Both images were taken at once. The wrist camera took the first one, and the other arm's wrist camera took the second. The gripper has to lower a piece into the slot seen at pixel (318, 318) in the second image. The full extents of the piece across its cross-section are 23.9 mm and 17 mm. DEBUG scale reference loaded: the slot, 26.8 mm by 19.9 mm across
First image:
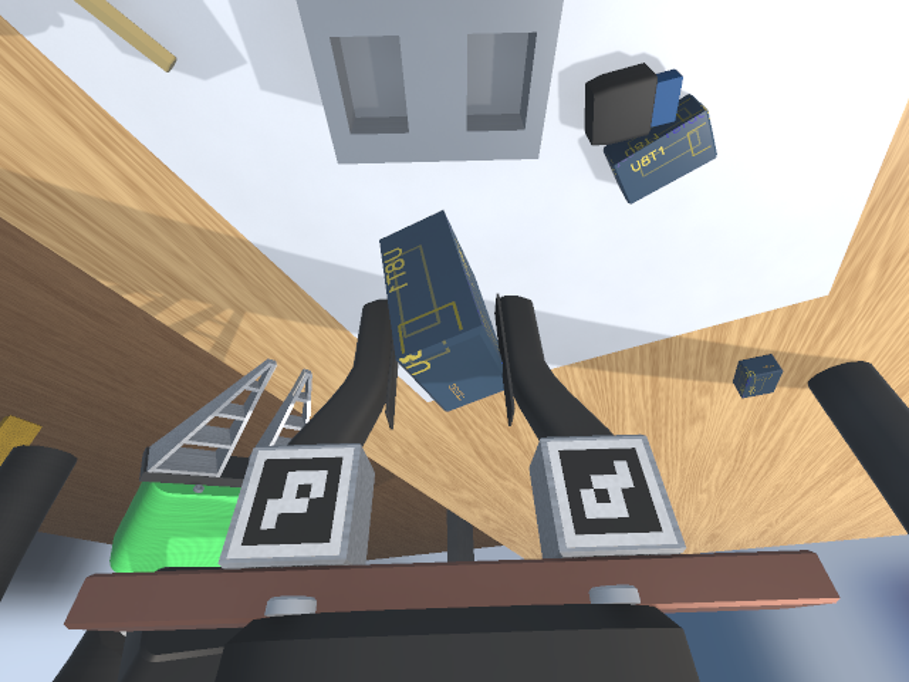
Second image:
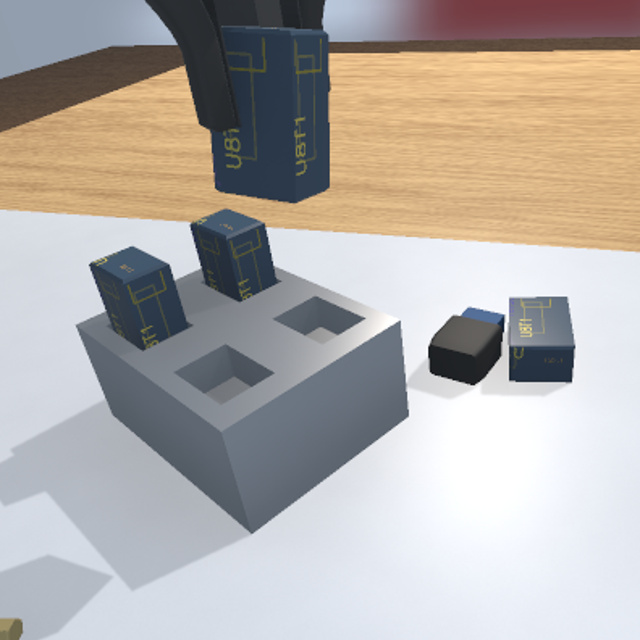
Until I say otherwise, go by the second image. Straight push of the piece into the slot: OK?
No. Tilt the piece's back end 8 deg left and 6 deg towards the camera, pivoting on its tip. Turn it 20 deg clockwise, as seen from its back end. Shift the piece 6.5 mm right and 29.1 mm away from the camera. Then push it straight in.
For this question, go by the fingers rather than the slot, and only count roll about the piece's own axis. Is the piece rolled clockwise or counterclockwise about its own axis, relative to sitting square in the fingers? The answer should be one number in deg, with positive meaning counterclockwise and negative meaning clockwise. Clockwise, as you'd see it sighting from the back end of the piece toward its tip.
+20
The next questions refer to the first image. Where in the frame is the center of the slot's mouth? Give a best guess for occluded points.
(498, 86)
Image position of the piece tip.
(430, 257)
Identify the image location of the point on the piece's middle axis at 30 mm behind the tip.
(453, 345)
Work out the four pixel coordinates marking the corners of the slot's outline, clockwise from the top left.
(467, 33), (537, 32), (524, 130), (466, 131)
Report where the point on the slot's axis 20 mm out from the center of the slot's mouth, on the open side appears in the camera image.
(505, 113)
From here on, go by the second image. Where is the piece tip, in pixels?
(273, 191)
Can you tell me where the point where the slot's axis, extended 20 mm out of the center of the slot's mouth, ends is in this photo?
(309, 266)
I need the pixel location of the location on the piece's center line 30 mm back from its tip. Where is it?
(268, 67)
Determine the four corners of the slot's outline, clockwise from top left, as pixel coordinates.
(272, 319), (315, 295), (366, 318), (322, 344)
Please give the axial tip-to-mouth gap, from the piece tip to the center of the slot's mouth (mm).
57.1 mm
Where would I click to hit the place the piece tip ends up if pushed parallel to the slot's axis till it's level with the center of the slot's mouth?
(307, 369)
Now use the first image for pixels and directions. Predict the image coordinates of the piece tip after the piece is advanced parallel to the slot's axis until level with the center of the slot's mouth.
(432, 152)
